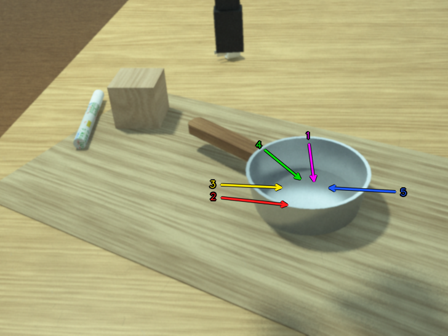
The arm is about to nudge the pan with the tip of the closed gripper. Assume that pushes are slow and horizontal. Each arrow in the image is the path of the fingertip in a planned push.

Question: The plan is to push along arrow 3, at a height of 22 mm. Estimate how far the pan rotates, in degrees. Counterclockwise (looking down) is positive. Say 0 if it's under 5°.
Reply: 10
